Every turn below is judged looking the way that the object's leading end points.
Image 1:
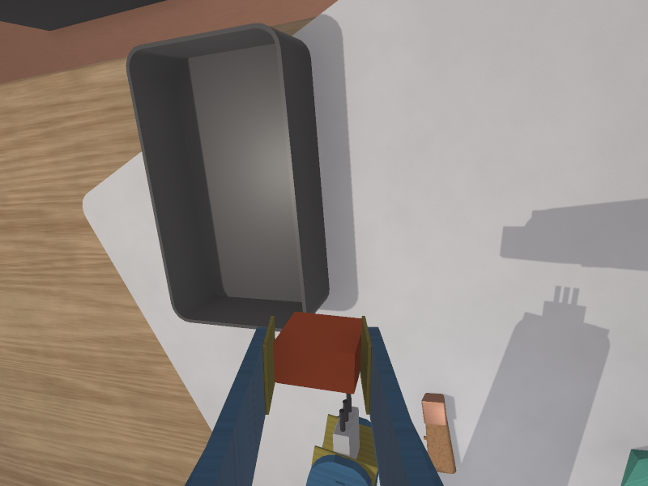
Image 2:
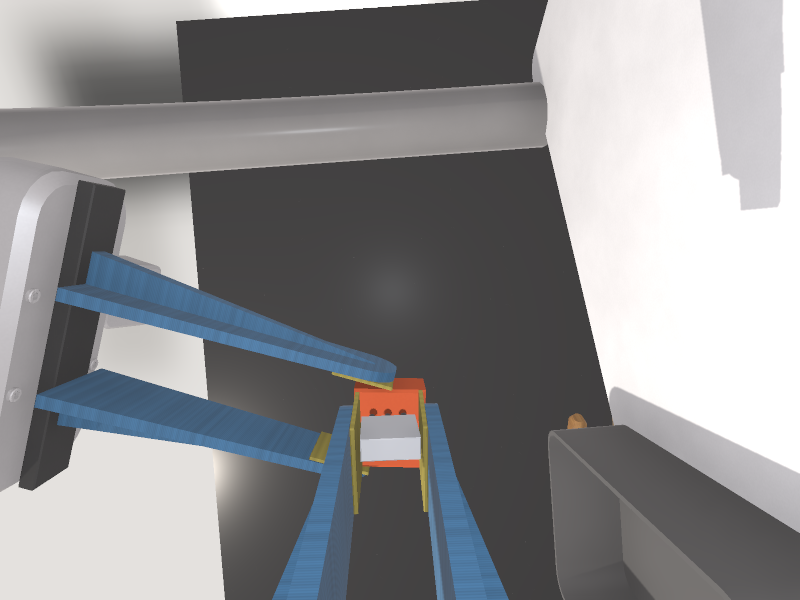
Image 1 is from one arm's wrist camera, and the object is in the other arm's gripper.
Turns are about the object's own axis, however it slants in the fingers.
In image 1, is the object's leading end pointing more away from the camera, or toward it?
Toward
